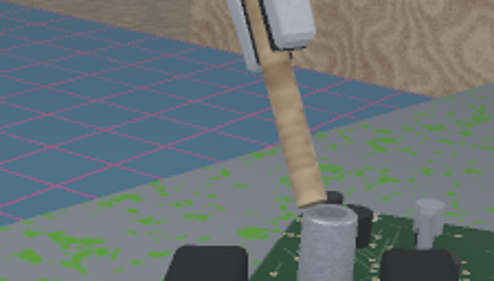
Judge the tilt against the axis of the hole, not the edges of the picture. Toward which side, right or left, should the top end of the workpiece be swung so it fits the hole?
right
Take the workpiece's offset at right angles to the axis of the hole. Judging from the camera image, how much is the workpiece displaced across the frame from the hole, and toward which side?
3 mm toward the left
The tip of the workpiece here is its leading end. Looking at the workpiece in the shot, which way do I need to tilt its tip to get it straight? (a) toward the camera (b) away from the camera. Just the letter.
b
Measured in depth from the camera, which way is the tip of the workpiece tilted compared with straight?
Toward the camera
